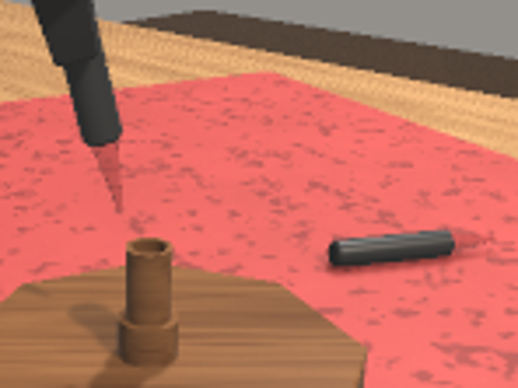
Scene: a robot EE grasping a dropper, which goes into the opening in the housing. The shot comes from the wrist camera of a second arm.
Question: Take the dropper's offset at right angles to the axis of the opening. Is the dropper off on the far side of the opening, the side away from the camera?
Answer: Yes

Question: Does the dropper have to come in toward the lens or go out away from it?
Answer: in

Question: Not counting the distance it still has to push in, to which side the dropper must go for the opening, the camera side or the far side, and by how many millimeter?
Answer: To the camera side, 3.4 mm.

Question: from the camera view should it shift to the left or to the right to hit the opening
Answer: to the right

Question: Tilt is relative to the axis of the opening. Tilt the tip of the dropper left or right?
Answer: Left
